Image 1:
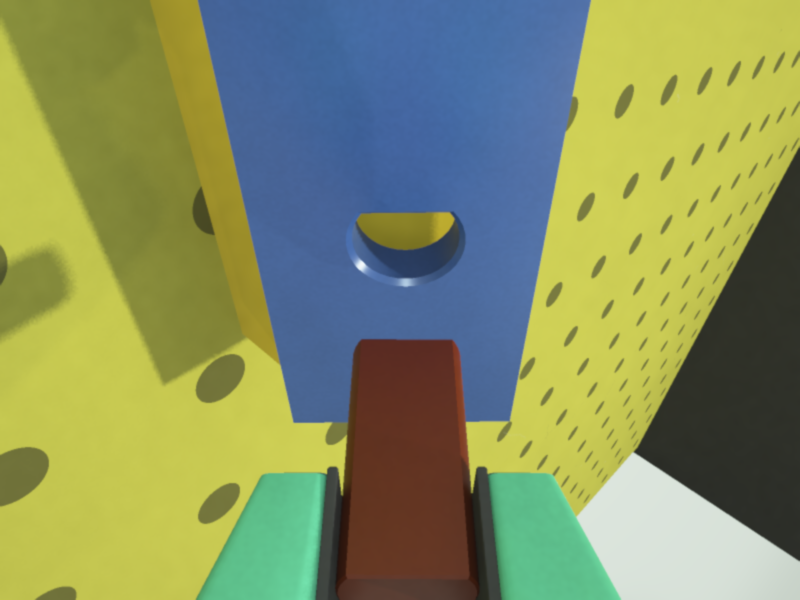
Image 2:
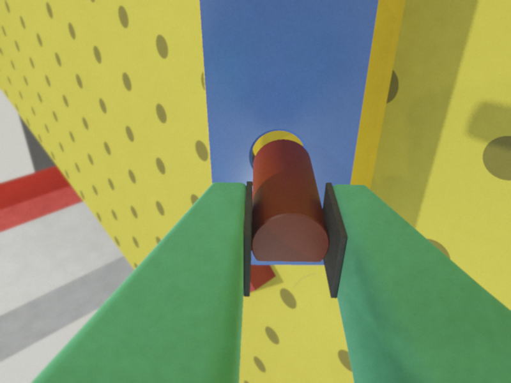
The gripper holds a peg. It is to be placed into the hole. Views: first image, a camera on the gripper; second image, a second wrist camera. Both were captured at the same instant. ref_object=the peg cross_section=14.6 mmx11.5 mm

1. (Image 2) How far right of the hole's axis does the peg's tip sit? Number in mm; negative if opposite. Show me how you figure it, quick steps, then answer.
Tip at [282, 165], hole at [278, 156]
Gap along the axis ≈ 17.0 mm
Pushed straight in, it lands at [279, 137]
Its miss has a component of 2.5 px right
Scale that way ≈ 3.4 px/mm
Offset = 2.5 / 3.4 = 0.7 mm
Final answer: 0.7
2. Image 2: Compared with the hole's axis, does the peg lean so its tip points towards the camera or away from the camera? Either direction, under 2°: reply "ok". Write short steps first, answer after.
If it were straight, the peg would be seen about 28° from end-on
It's seen about 29° from end-on
Its back end leans 29 - 28 = 1° away from the camera, so its tip points towards the camera
Final answer: ok
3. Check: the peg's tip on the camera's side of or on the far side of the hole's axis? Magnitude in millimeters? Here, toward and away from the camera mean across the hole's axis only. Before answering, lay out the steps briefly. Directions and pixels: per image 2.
Image 2: tip at [282, 165], hole at [278, 156]
Image 1: tip at [406, 358], hole at [405, 242]
Let g be the gap along the axis, d the offset away from image 2's camera, and s the offset to the right in image 2
s ≈ 0.7 mm
In image 2 it looks 2.2 mm out along the axis: 0.45 g + 0.89 d - 0.01 s = 2.2
In image 1 it looks 15.6 mm out along the axis: 0.64 g - 0.76 d + 0.09 s = 15.6
Solving: g = 17.0 mm, d = -6.1 mm
Final answer: 6.1 mm to the camera's side
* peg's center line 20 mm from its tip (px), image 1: [406, 493]
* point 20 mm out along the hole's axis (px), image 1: [406, 345]
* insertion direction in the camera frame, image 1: [0.00, -0.70, 0.71]
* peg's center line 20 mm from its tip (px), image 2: [286, 210]
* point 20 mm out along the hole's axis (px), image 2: [281, 192]
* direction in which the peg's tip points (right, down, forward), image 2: [0.00, -0.54, 0.84]
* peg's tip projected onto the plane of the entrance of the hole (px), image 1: [405, 273]
